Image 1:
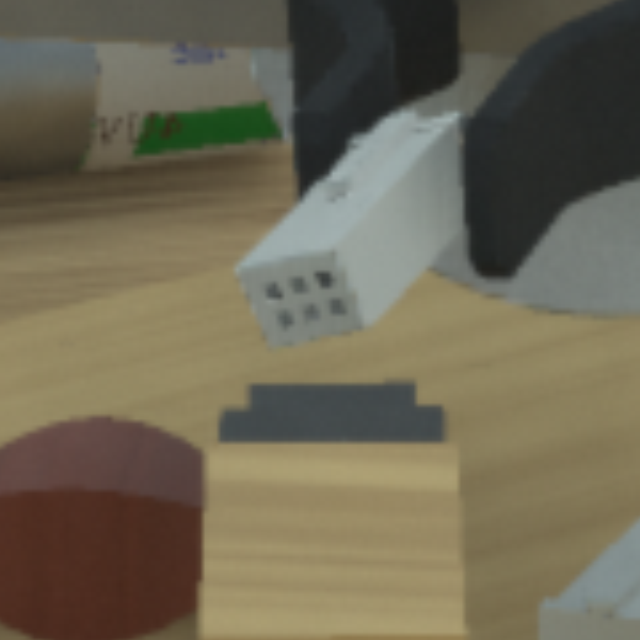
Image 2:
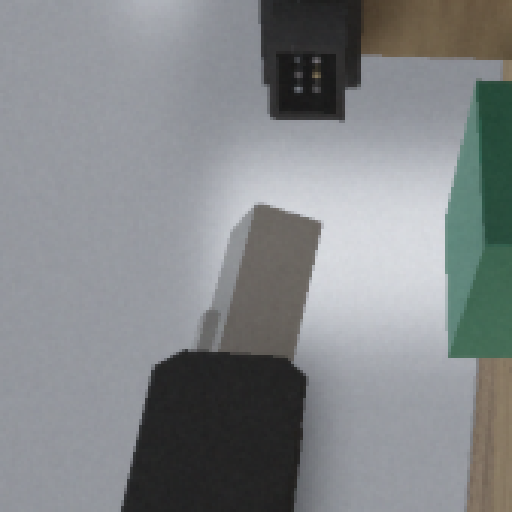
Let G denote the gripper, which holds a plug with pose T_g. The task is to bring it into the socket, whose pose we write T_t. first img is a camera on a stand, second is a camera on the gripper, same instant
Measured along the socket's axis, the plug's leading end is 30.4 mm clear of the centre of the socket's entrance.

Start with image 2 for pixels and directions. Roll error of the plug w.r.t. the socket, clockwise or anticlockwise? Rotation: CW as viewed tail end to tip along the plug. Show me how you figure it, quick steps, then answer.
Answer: Across its tip, its midline runs from (244, 214) to (308, 233)
Matched to the socket, that would run from (243, 219) to (310, 228)
So it's rolled about 23° clockwise
=> clockwise
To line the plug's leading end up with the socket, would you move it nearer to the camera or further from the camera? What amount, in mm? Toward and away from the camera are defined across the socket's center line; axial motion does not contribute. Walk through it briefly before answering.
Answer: Image 2: tip at (276, 223), socket at (306, 83)
Image 1: tip at (301, 300), socket at (332, 447)
Let g be the gap along the axis, d the offset away from image 2's camera, and s the offset to the right in image 2
s ≈ -1.7 mm
In image 2 it looks 15.8 mm out along the axis: 0.58 g + 0.81 d + 0.01 s = 15.8
In image 1 it looks -2.5 mm across the axis (right is positive): 1.0 d + 0.1 s = -2.5
Solving: g = 30.5 mm, d = -2.3 mm
=> further, 2.3 mm
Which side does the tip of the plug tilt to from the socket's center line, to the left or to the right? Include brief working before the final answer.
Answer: Tip at (276, 223)
10 mm back along its center line: (255, 311)
If it were straight, that would be at (268, 291)
The difference has a component of 11.3 px to the left
At about 9.86 px/mm, that's 11.3 / 9.86 = 1.1 mm
Its tail end leans asin(1.1 / 10) = 6° that way, so its tip points to the right
=> right
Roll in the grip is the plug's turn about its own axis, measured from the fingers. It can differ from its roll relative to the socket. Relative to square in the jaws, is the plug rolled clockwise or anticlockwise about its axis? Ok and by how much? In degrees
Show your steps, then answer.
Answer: Across its tip, its midline runs from (244, 214) to (308, 233)
Square in the fingers, that would run from (243, 218) to (310, 229)
So it's rolled about 19° clockwise
=> clockwise, 19°
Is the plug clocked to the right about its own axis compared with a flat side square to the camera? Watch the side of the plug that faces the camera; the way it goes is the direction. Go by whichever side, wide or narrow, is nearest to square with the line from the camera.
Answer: yes
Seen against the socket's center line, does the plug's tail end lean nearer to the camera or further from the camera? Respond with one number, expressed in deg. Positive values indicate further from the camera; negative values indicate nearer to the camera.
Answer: 26
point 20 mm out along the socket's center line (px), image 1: (331, 360)
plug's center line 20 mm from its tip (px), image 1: (403, 192)
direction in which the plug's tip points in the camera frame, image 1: [-0.32, 0.38, -0.87]
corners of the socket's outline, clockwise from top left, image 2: (276, 52), (336, 54), (335, 113), (278, 112)
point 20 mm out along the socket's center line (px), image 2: (297, 179)
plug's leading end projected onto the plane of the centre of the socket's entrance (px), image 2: (295, 68)
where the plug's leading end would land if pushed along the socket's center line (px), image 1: (299, 430)
